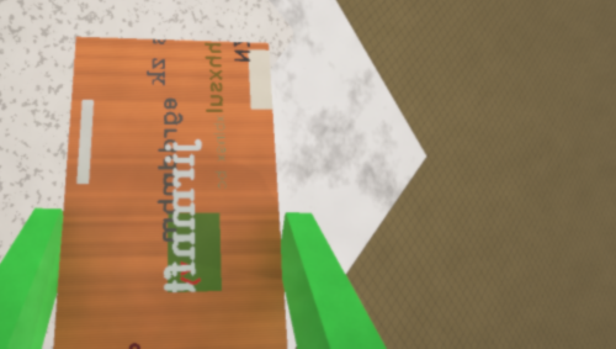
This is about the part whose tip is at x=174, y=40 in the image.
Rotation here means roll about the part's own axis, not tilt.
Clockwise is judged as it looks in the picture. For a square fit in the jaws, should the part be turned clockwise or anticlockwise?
anticlockwise

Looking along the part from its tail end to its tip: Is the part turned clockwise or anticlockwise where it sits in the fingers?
clockwise
